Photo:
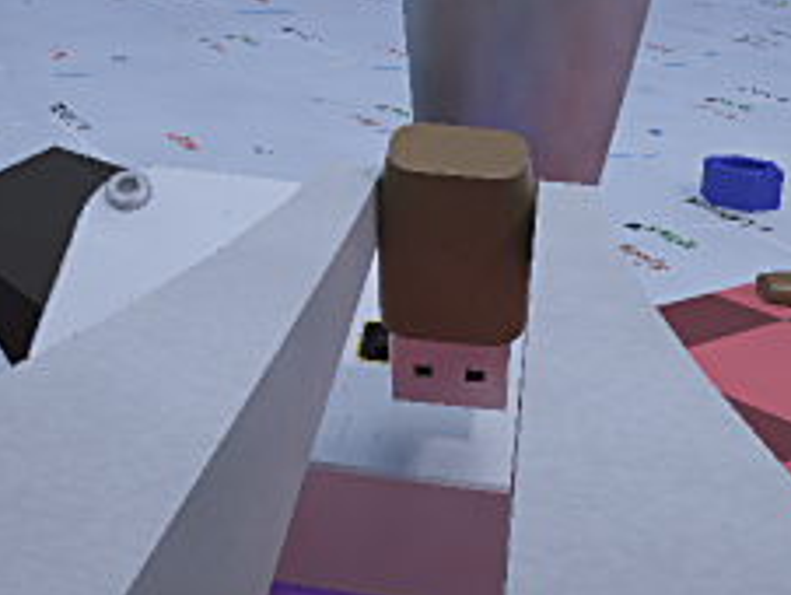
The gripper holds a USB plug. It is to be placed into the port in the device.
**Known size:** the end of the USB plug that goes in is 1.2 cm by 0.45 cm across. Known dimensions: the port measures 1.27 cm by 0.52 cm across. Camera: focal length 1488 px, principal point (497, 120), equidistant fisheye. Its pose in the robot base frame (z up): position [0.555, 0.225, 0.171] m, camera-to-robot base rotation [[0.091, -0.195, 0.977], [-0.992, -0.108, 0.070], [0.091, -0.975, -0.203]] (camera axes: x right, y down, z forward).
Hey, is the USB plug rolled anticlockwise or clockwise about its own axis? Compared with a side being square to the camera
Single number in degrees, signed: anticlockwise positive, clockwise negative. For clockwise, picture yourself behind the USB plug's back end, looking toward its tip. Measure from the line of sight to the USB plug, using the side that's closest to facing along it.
-5
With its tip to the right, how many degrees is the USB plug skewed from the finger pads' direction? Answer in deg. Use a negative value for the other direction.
+1
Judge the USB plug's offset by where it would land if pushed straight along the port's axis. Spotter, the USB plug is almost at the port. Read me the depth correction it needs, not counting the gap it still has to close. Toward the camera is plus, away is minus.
-9.8 mm
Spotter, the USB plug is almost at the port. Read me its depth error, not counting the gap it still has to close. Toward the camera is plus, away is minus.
+9.8 mm
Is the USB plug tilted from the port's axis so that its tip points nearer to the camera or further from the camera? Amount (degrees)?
5° nearer
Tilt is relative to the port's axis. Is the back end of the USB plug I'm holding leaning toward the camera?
No.
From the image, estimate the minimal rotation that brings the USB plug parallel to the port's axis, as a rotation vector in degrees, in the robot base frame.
[0, -5, 0]
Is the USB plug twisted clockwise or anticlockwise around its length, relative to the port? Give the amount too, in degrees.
2° anticlockwise
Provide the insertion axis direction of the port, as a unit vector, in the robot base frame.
[0.59, 0.00, -0.81]
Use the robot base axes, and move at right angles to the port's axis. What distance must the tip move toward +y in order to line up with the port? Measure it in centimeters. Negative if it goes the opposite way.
+0.52
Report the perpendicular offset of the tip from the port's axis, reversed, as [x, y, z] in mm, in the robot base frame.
[7.3, 5.2, 5.3]
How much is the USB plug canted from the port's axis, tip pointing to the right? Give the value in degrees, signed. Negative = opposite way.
-1
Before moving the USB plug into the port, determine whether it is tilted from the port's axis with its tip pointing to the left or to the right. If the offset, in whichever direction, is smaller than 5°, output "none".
none
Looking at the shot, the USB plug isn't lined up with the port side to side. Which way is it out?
Right
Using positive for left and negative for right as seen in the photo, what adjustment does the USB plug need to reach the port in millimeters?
+3.5 mm
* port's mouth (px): (417, 346)
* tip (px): (450, 390)
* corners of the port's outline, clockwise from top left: (365, 321), (476, 334), (470, 372), (357, 358)
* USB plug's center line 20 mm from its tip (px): (454, 262)
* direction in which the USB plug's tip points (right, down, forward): [-0.04, 0.74, 0.67]
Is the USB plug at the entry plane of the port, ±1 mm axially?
no
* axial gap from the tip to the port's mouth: 0.64 cm
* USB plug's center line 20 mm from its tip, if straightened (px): (449, 277)
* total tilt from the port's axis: 5°
